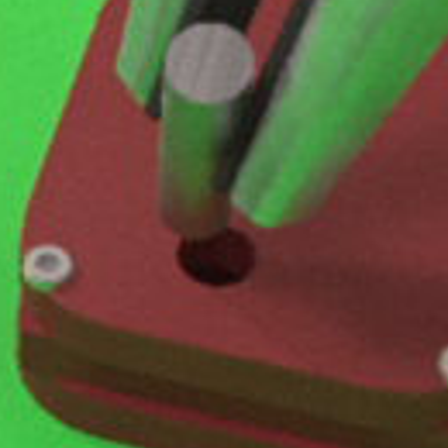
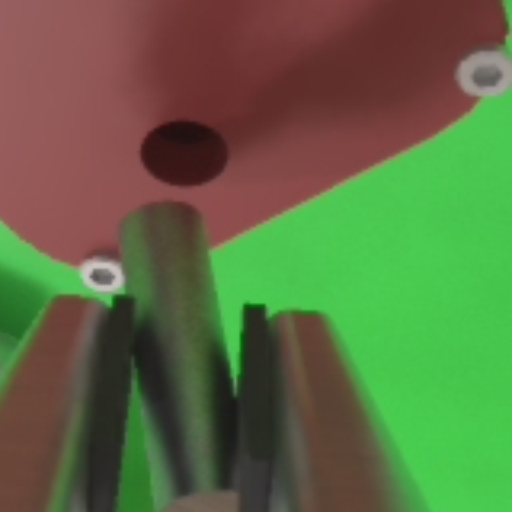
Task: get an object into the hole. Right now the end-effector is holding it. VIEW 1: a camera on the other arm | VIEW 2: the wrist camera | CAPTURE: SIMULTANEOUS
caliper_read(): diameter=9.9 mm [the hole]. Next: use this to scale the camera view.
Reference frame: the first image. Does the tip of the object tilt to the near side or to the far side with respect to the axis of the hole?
far side
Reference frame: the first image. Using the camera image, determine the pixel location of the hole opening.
(216, 255)
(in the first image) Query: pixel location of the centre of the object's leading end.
(195, 202)
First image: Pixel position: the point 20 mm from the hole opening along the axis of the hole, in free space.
(232, 140)
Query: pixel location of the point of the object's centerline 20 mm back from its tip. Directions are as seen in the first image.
(203, 121)
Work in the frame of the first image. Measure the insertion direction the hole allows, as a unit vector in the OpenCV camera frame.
[0.01, 0.48, 0.88]
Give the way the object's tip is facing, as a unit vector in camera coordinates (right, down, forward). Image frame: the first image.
[0.06, 0.23, 0.97]
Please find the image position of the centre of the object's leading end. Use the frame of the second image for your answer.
(159, 226)
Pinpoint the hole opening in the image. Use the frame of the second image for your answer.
(183, 154)
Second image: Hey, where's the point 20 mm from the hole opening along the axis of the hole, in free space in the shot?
(175, 285)
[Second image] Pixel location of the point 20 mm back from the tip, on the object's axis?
(186, 390)
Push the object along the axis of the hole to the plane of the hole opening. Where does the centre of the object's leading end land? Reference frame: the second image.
(164, 170)
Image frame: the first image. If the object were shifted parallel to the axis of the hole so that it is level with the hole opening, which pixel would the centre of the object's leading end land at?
(188, 253)
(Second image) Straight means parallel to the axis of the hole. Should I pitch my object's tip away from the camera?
Yes.
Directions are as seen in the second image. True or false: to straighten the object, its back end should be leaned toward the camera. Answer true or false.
true
